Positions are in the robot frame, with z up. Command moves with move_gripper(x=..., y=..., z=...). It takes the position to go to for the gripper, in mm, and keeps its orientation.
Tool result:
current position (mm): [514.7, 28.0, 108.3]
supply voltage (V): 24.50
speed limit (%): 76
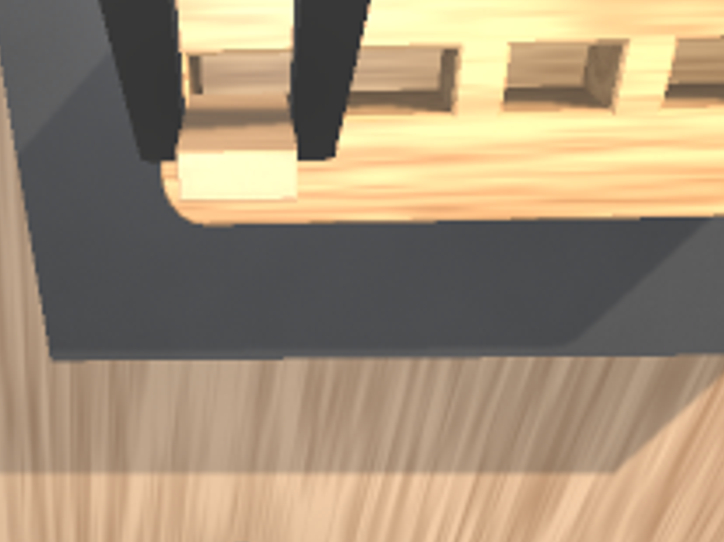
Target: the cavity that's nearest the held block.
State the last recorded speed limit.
76%

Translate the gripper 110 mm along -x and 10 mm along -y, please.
move_gripper(x=404.7, y=18.0, z=108.3)
